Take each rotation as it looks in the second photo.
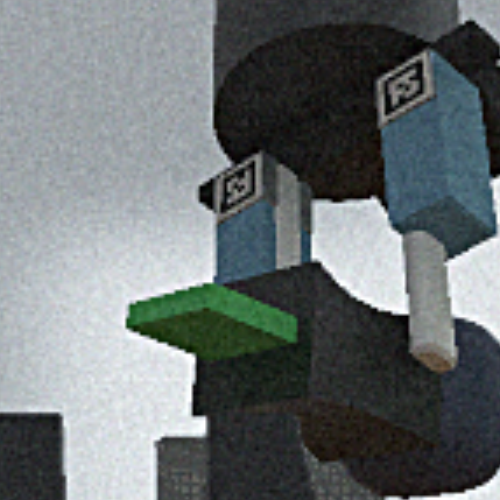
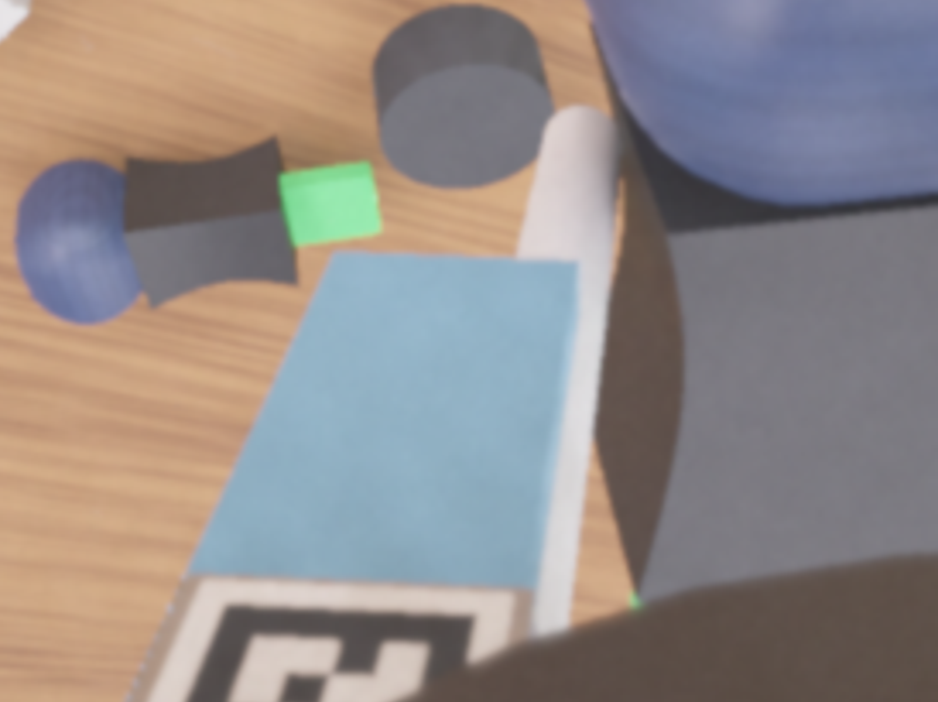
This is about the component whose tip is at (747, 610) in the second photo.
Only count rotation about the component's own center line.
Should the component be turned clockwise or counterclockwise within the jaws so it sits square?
clockwise
